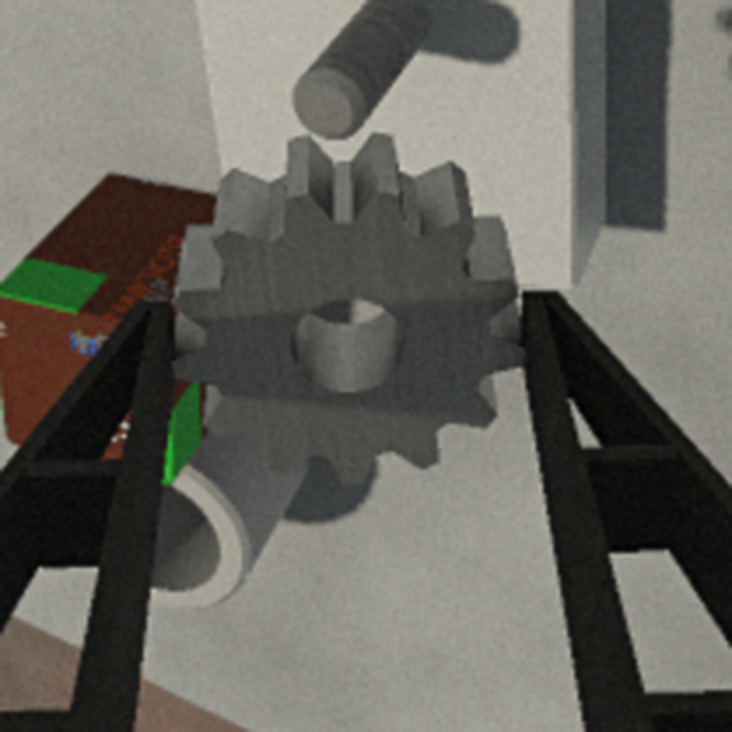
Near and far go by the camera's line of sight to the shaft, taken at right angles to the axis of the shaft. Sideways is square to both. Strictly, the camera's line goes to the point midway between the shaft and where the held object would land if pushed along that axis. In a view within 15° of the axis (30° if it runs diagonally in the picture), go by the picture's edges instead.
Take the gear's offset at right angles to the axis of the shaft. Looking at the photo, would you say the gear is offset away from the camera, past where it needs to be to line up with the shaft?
No

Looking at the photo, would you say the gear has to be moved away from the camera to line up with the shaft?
Yes

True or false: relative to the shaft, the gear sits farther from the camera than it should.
False

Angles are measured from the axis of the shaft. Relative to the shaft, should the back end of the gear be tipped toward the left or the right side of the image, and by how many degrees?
Toward the left side, 17 degrees

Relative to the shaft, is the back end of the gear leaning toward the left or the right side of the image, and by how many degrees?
Toward the right side, 17 degrees

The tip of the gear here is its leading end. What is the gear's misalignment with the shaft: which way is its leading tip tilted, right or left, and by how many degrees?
Left, 17 degrees

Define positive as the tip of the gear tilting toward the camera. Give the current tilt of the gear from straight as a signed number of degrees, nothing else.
-12

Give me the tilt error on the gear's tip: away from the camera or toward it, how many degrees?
Away from the camera, 12°

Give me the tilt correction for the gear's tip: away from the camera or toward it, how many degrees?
Toward the camera, 12°

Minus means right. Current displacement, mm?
-12.2 mm

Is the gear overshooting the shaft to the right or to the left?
right
